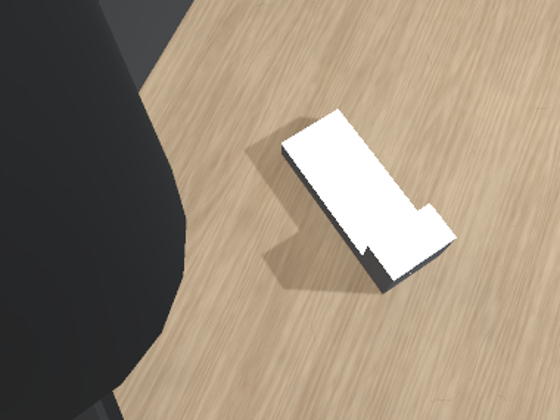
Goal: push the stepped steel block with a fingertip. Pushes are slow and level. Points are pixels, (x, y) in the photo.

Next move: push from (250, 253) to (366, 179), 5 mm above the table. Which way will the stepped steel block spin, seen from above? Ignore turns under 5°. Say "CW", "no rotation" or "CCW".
CW
